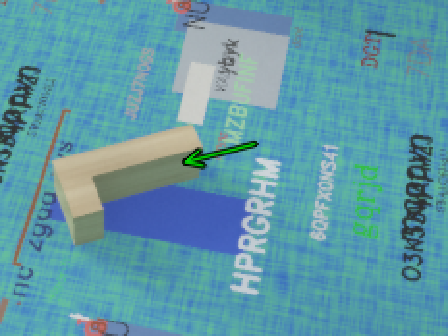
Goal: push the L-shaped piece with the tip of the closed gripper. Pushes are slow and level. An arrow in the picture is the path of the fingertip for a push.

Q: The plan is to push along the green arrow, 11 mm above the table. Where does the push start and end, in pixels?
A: From [254, 143] to [185, 162]

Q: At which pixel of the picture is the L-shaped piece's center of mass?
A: [117, 178]

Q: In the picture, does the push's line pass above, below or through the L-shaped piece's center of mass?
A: Through it

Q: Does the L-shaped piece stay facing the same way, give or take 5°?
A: Yes.
